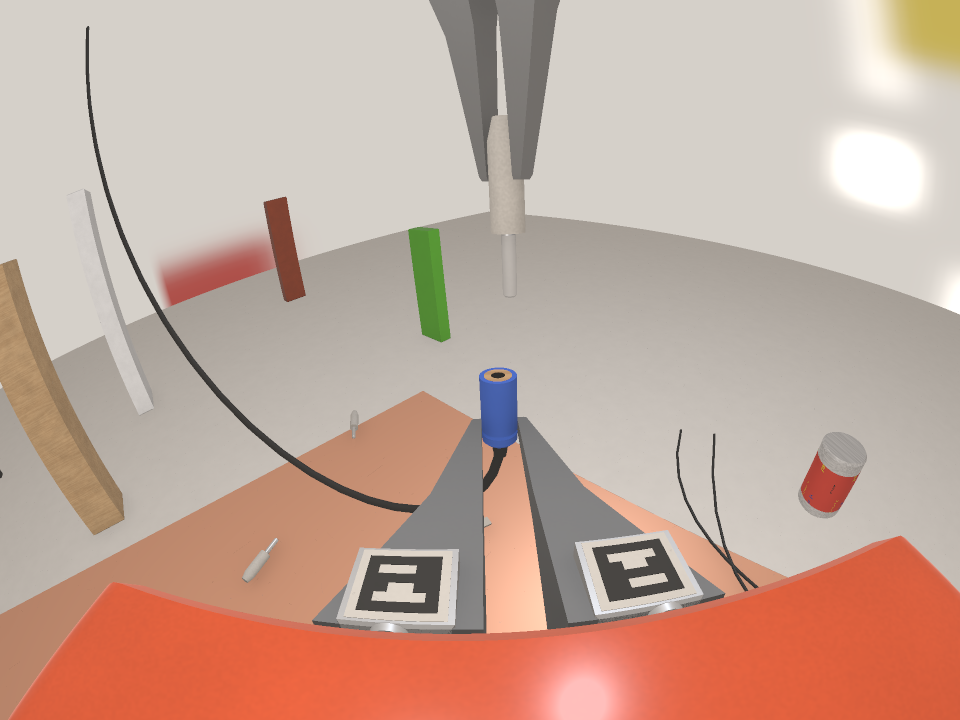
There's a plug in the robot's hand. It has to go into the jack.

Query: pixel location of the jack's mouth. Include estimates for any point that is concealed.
(497, 375)

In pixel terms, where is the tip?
(510, 296)

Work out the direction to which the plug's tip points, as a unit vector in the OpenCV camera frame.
[0.05, 0.92, 0.40]

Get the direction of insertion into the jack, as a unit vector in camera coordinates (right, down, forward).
[0.05, 0.92, 0.40]

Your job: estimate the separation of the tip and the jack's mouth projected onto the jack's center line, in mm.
25.2

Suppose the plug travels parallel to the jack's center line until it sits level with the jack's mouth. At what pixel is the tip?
(511, 377)

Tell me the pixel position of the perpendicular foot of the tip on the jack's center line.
(495, 295)

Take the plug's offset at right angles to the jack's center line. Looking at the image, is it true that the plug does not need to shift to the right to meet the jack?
Yes

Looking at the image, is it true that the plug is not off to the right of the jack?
No

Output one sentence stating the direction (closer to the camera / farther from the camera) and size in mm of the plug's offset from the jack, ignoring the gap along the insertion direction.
The plug is 2.0 mm closer to the camera.

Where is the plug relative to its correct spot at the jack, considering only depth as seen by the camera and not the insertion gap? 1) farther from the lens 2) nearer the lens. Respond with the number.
2
